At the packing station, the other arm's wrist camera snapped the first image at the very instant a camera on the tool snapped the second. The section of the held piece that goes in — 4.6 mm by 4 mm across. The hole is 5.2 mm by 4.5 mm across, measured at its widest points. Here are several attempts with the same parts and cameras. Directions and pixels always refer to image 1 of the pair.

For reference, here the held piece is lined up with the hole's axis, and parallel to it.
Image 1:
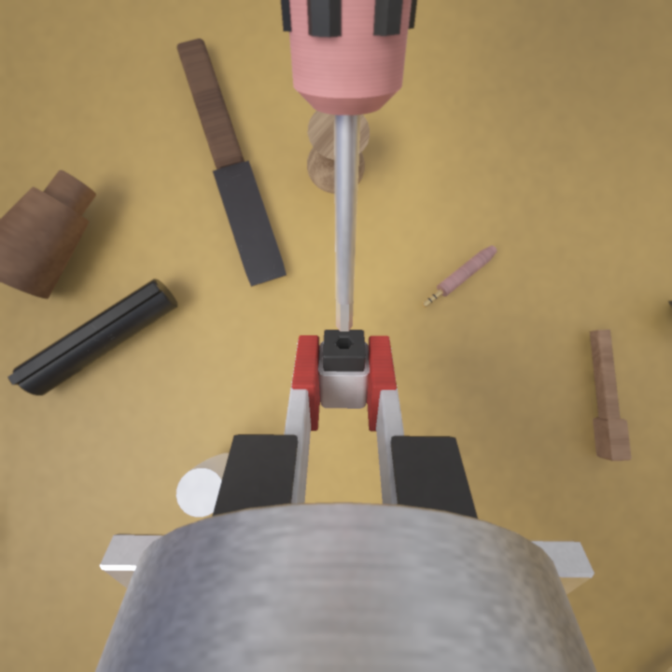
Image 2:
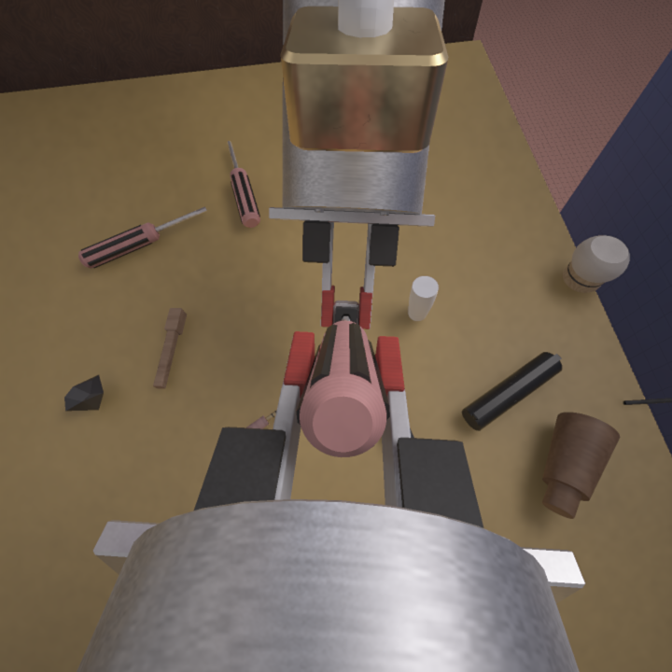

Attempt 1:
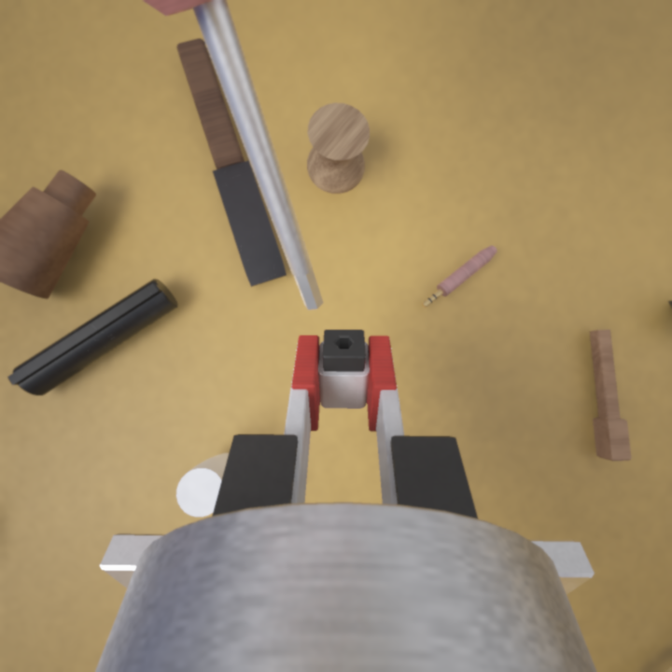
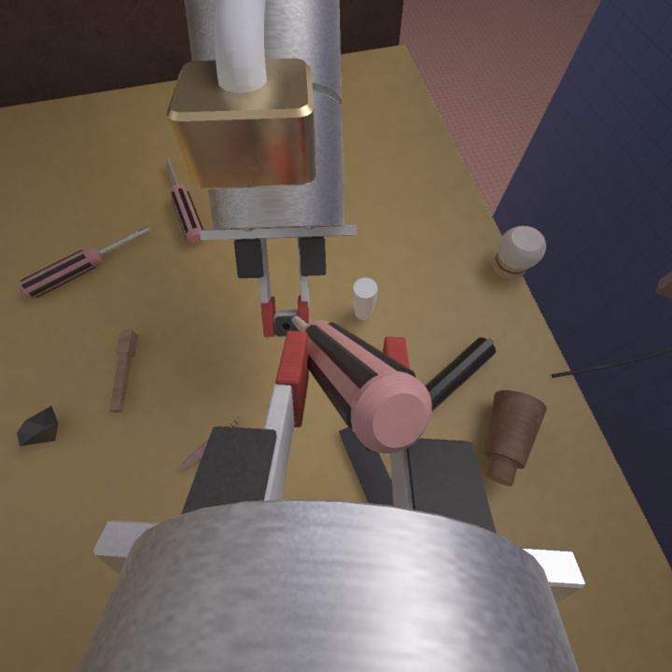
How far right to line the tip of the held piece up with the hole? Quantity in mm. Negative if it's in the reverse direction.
+7.5
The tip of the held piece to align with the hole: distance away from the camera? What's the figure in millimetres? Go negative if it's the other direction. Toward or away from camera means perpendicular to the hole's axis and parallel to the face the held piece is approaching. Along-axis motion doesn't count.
+7.3
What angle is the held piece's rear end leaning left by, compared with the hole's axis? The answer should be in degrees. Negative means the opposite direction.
+12
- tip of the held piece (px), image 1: (314,304)
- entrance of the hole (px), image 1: (344,342)
